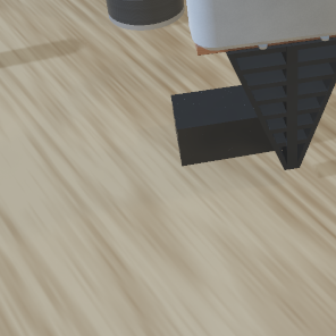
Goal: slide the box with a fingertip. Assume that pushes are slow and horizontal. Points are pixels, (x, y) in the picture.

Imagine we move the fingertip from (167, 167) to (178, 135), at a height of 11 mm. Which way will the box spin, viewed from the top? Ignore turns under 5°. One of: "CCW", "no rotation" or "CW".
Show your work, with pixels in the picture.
In the picture, it goes mostly up.
The center of mass is at (232, 121). Projected to the push's height, it's at (233, 126).
The push's line passes left of the center of mass.
Pushing up, left of the center of mass, turns it clockwise.
Answer: CW
